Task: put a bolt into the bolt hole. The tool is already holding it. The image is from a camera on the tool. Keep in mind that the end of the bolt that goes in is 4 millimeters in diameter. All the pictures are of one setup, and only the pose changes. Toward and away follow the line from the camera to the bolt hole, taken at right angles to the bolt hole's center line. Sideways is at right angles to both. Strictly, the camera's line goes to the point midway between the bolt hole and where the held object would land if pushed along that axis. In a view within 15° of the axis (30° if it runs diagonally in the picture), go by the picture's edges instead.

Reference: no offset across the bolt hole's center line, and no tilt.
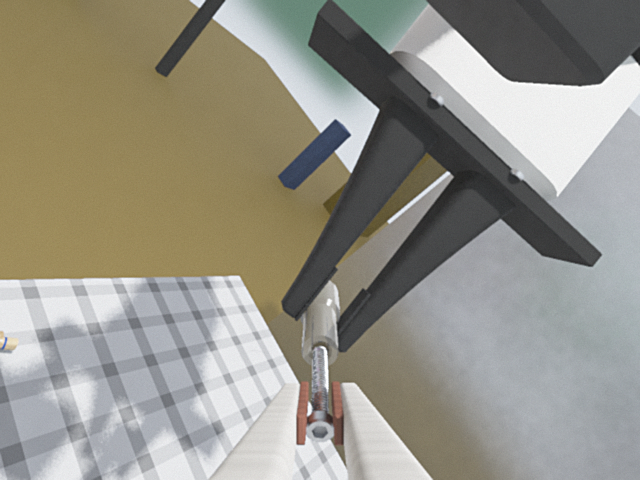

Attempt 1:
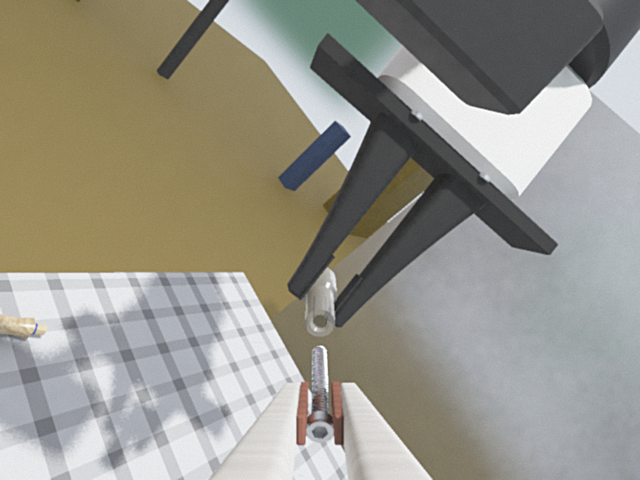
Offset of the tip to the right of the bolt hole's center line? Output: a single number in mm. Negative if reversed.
-0.1
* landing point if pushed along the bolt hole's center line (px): [319, 312]
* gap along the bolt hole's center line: 23.8 mm

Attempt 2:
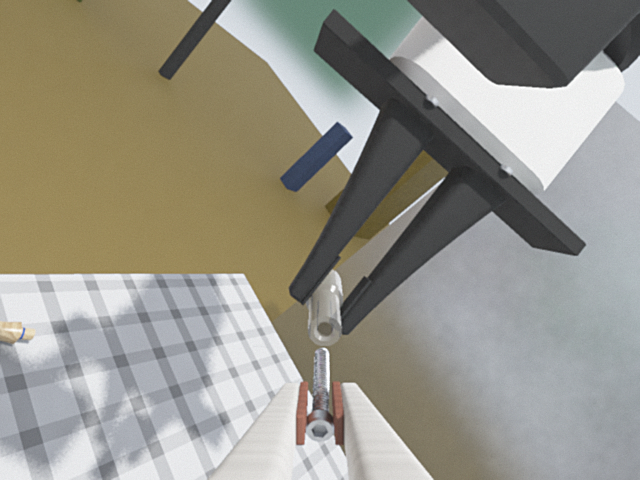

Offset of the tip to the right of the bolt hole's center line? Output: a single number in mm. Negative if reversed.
-0.9
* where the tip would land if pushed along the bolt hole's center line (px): [321, 333]
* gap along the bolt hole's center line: 11.0 mm

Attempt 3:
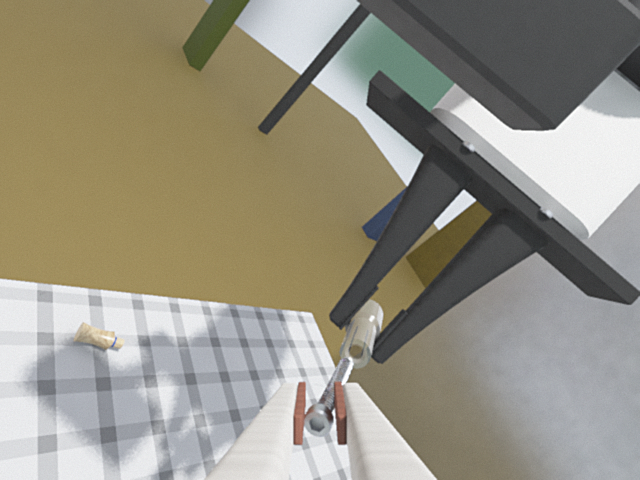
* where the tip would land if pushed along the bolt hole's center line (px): [355, 336]
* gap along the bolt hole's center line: 19.2 mm

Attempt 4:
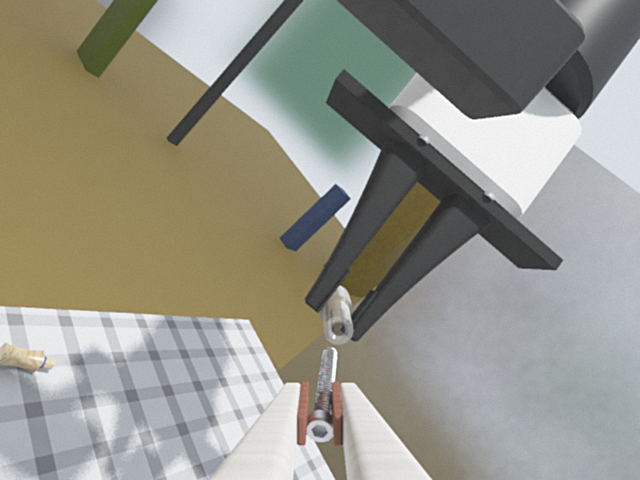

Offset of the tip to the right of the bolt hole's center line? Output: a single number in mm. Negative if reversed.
-3.2
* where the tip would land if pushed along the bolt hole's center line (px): [328, 320]
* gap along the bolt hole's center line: 27.3 mm

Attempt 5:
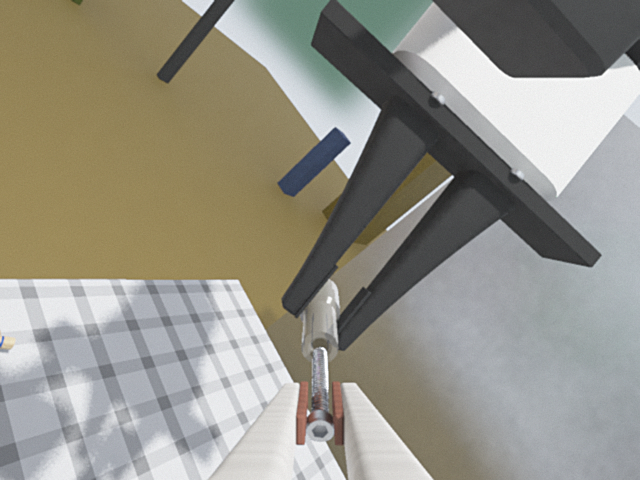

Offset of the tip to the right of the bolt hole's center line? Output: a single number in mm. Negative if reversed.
0.0
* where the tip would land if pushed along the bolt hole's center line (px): [319, 352]
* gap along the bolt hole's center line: 0.2 mm

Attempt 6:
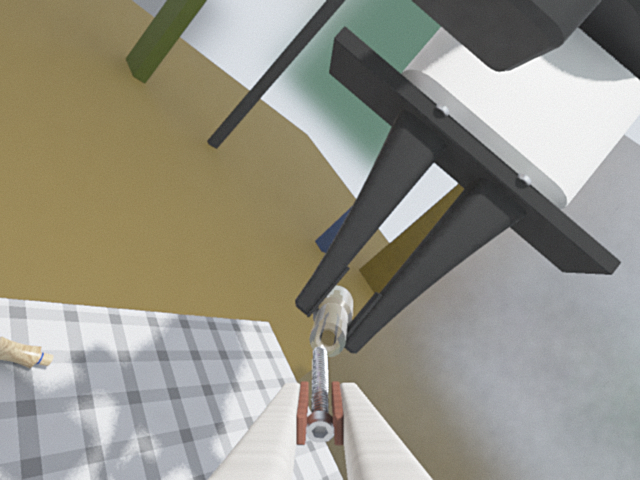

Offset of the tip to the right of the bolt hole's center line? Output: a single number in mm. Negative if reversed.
-1.3
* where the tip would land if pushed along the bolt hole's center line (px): [320, 348]
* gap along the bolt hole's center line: 2.6 mm

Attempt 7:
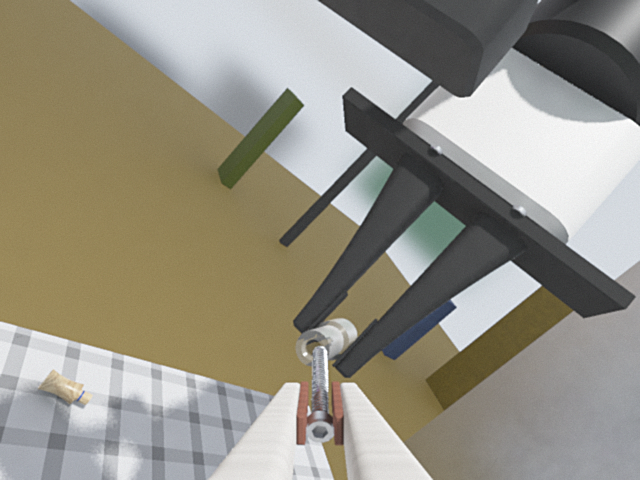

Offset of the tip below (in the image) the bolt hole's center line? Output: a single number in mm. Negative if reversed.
1.8
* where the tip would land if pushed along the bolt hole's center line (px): [323, 350]
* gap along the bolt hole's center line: 4.0 mm
